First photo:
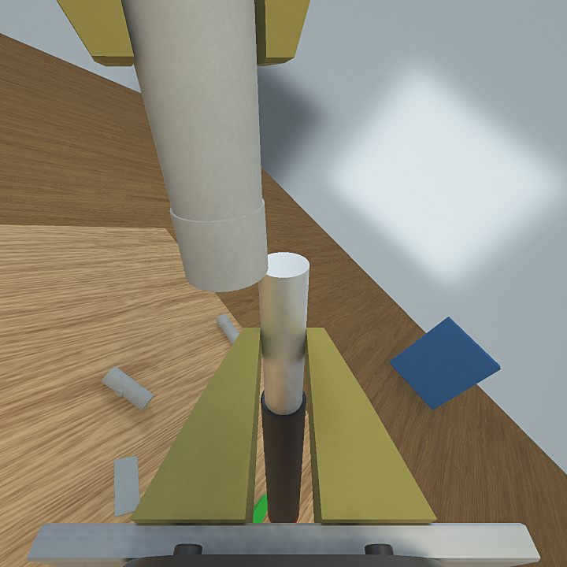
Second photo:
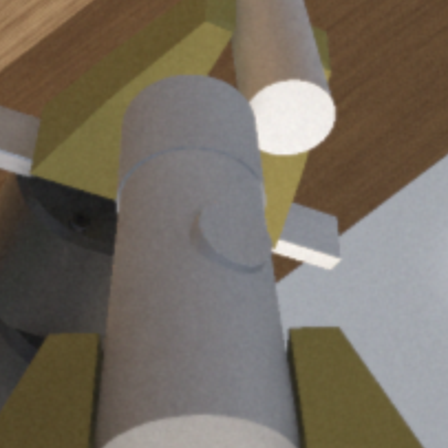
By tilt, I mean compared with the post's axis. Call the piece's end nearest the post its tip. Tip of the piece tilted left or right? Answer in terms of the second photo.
Right

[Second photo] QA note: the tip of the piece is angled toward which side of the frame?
Right

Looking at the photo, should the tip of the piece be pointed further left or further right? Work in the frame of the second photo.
It should be pointed further left.

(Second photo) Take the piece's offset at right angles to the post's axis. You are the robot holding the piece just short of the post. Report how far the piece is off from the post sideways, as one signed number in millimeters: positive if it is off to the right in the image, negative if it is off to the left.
-16.7 mm

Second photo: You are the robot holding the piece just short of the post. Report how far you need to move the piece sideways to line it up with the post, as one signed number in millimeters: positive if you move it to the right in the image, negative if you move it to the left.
+16.7 mm

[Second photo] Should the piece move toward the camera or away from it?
away
